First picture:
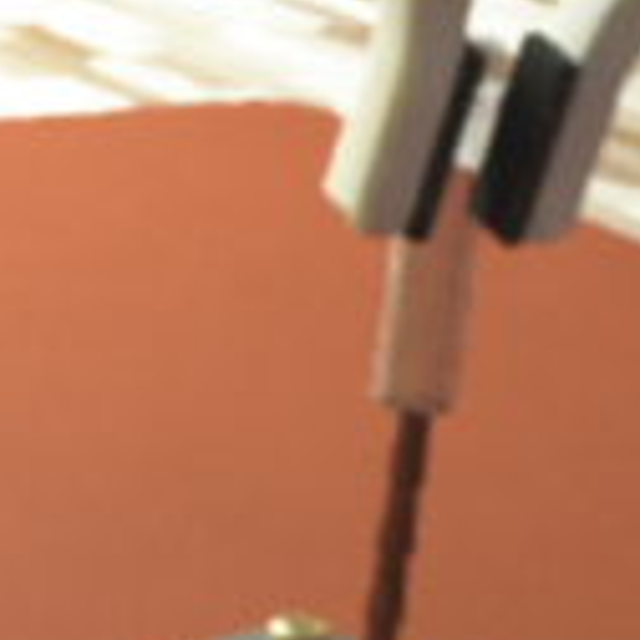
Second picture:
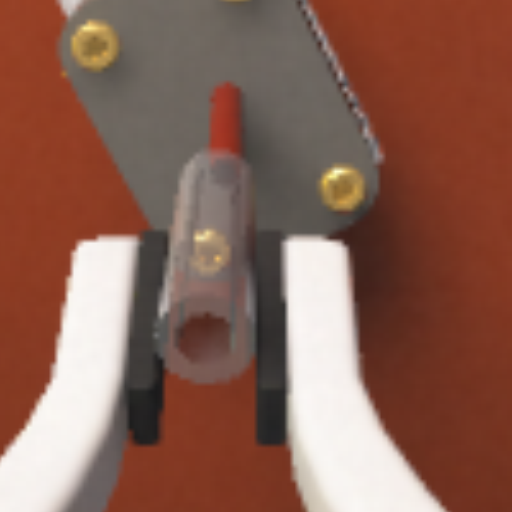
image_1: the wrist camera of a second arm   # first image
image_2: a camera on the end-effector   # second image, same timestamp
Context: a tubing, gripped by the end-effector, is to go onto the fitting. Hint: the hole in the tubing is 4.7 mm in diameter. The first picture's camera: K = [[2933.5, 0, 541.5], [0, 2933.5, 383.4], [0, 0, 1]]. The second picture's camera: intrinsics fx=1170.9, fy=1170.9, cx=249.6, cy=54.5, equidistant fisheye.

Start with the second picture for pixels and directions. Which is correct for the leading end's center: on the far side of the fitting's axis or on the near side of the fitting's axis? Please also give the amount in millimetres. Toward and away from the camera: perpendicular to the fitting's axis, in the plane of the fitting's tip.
Far side, 1.1 mm
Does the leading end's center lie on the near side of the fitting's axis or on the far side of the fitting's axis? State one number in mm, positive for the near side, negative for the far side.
-1.1
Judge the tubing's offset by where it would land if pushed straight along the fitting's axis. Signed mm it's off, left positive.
0.9 mm
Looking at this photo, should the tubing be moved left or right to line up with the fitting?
It should be moved right.
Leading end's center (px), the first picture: [414, 405]
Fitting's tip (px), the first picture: [414, 411]
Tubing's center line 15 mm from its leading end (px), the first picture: [435, 251]
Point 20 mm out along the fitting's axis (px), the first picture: [446, 207]
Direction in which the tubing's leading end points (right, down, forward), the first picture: [-0.14, 0.97, 0.19]
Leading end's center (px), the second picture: [217, 184]
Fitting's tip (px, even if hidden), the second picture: [226, 172]
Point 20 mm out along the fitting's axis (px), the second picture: [225, 245]
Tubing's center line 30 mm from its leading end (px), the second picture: [208, 308]
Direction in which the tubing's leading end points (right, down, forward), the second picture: [0.00, -0.24, 0.97]
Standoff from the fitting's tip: 0.9 mm
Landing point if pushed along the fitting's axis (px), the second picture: [217, 181]
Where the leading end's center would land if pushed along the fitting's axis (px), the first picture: [412, 413]
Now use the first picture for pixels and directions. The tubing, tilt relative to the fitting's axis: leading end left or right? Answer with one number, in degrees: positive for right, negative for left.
1
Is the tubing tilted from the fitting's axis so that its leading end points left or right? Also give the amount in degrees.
Right, 1°
